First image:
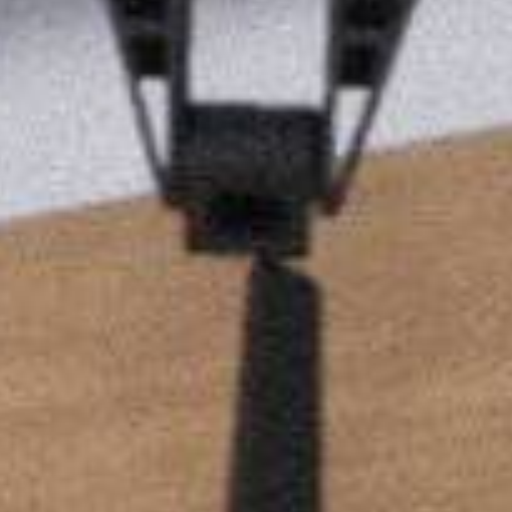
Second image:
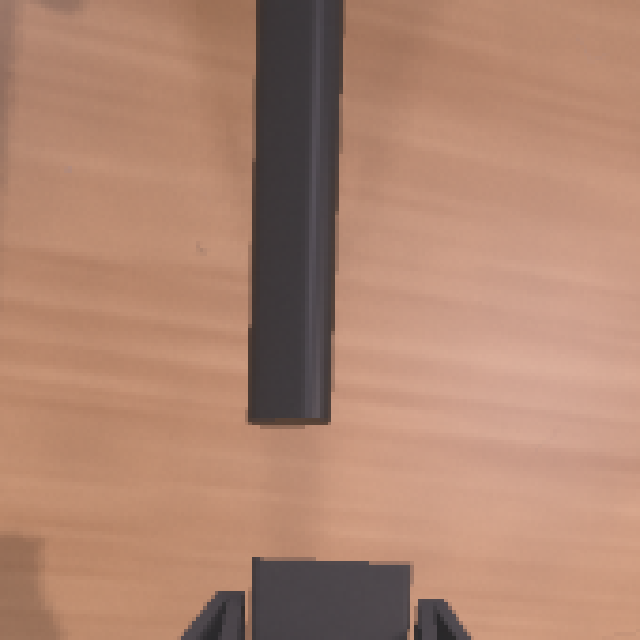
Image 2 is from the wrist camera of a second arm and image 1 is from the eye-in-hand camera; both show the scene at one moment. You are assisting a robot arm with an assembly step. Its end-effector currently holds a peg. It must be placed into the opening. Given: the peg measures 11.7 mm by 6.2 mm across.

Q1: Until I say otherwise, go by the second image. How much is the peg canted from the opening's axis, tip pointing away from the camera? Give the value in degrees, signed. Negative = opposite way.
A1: 0.0
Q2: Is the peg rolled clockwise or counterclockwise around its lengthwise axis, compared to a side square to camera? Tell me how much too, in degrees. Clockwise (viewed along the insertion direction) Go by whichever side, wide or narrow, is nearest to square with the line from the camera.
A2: Clockwise, 31.6°
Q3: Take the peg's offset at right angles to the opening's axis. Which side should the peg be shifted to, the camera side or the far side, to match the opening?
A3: The camera side, 2 mm.
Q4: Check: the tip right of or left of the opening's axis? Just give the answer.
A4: Left
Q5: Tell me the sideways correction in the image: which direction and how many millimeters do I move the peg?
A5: Right, 6 mm
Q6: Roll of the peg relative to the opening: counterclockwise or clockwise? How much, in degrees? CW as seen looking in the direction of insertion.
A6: Clockwise, 28.8°
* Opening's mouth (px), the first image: (247, 215)
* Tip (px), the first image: (284, 285)
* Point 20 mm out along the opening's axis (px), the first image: (240, 277)
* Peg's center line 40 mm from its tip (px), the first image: (277, 445)
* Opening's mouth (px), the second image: (332, 561)
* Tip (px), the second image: (288, 422)
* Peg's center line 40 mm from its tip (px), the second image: (297, 98)
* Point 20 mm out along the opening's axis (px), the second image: (337, 404)
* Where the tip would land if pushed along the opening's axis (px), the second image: (285, 560)
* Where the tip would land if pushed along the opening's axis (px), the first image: (287, 230)
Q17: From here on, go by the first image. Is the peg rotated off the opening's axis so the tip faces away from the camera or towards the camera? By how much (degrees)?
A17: 0.0°
